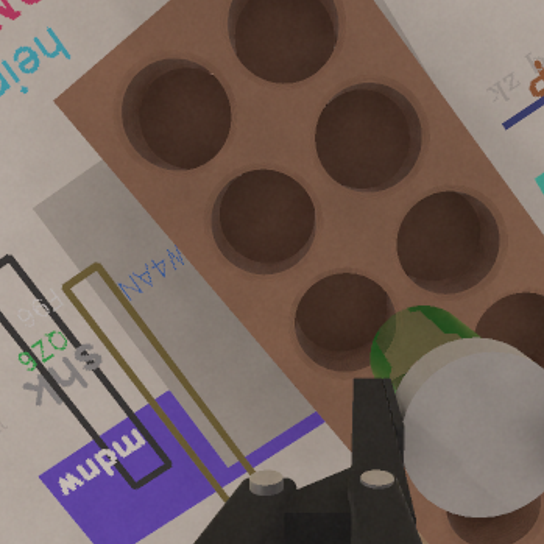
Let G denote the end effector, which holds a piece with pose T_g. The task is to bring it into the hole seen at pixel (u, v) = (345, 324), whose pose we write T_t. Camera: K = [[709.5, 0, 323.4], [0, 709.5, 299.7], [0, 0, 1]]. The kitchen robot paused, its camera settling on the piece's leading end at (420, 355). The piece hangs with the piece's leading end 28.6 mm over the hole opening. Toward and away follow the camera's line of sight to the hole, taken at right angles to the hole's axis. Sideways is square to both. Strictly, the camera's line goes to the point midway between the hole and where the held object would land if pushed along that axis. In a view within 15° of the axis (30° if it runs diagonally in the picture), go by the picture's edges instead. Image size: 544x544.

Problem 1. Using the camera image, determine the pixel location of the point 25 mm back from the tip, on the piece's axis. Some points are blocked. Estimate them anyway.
(443, 383)
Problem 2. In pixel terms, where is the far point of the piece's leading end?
(437, 395)
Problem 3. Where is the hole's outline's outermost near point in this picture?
(325, 278)
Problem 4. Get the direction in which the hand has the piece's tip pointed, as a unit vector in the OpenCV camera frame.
[-0.09, -0.19, 0.98]
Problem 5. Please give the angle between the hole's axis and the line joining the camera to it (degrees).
14
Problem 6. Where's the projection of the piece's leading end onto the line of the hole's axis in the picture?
(353, 350)
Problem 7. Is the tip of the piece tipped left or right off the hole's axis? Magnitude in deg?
3° left
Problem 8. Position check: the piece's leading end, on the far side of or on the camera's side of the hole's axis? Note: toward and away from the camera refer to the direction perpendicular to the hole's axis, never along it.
Far side
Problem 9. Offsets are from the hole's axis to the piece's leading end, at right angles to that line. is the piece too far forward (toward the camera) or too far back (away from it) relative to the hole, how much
too far back, 8.8 mm
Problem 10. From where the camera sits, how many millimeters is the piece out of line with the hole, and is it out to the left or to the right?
16.0 mm, to the right
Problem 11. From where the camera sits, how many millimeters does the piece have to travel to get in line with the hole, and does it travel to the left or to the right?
16.0 mm, to the left
